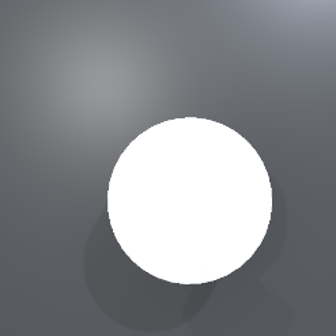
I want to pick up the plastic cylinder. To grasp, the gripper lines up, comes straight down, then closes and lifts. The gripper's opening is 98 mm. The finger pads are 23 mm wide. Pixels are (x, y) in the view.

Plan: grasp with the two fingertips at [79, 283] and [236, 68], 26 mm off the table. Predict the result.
It's held firmly, and lifts cleanly.
